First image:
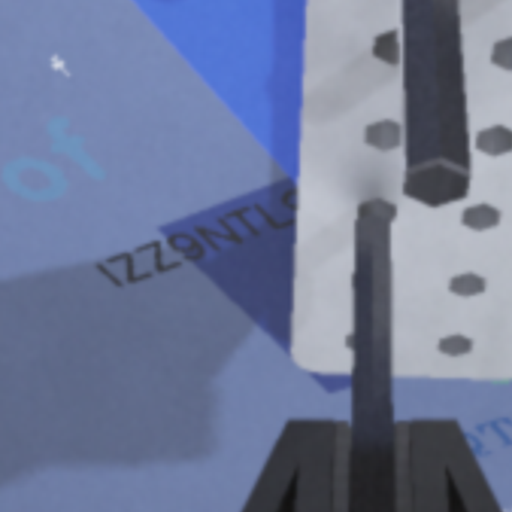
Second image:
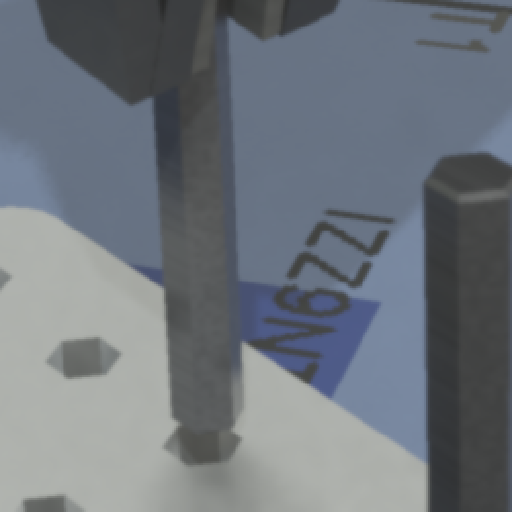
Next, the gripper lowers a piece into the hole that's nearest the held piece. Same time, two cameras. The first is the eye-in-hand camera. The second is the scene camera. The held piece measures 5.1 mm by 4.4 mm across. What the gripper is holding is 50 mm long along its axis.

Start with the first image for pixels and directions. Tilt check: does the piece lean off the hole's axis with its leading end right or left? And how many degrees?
0 degrees
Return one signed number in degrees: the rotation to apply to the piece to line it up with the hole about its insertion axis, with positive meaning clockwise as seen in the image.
4
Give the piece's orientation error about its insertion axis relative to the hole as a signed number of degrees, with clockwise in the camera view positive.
-4°
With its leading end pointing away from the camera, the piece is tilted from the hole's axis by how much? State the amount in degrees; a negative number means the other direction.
0
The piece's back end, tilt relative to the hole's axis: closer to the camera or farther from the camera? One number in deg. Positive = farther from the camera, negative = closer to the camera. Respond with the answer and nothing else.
0
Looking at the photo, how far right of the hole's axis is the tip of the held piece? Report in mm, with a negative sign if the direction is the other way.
-1
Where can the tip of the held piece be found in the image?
(372, 224)
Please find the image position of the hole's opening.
(377, 212)
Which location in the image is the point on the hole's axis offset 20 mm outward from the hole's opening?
(377, 351)
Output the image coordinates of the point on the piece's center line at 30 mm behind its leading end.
(372, 450)
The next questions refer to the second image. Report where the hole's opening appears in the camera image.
(202, 443)
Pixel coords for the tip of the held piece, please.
(208, 416)
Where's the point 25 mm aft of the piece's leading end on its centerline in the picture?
(191, 90)
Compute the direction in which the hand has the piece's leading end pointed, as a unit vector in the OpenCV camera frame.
[0.07, 0.90, 0.43]
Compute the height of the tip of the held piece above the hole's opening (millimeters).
2 mm
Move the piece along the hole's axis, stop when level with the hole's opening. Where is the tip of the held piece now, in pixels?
(209, 440)
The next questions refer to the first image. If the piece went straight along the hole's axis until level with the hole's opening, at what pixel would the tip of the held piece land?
(373, 211)
